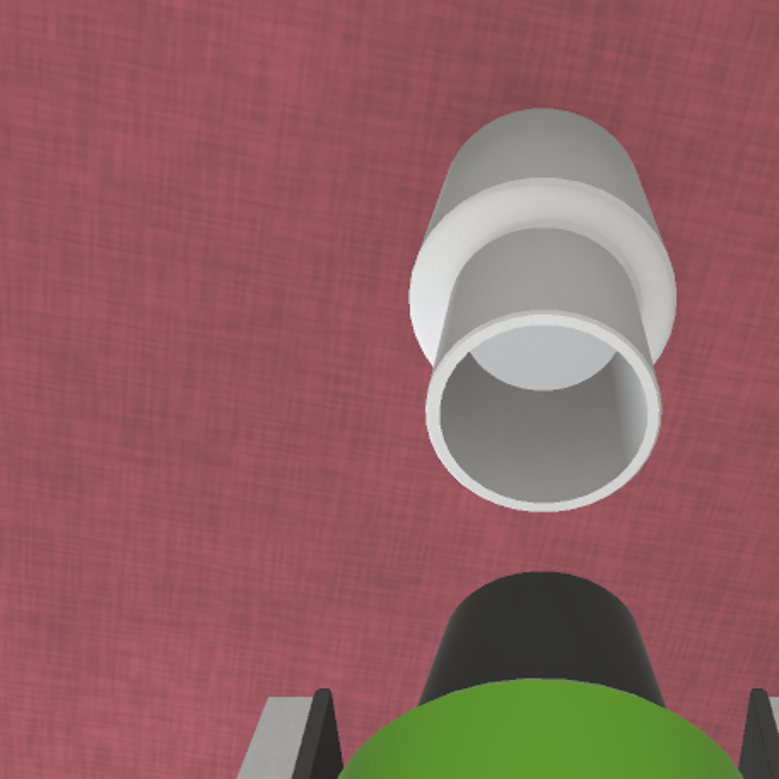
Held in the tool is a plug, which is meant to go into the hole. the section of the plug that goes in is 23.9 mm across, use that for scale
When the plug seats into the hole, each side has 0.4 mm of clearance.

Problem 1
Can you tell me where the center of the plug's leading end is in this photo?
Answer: (542, 650)

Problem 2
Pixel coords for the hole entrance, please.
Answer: (543, 417)

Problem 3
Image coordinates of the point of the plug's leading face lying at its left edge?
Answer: (442, 650)

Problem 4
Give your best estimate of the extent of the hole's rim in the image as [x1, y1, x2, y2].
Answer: [440, 325, 647, 502]

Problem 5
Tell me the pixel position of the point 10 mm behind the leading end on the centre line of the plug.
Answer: (541, 755)

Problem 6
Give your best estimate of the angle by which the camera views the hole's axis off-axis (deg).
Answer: 36 deg

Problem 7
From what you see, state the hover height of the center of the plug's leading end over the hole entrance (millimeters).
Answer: 21.1 mm

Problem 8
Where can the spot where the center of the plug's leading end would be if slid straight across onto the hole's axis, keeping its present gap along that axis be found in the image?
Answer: (544, 556)

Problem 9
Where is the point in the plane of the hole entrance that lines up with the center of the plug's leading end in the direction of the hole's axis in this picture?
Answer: (541, 497)

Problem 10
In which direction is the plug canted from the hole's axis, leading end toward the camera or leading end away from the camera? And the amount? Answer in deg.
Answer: 0 deg

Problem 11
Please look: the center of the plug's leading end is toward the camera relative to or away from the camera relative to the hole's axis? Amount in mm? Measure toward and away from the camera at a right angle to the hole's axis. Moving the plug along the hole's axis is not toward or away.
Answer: Away, 11.4 mm

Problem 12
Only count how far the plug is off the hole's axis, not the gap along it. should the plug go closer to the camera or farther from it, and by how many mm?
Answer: closer to the camera, 11.4 mm

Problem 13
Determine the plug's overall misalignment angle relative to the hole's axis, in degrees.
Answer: 0 deg
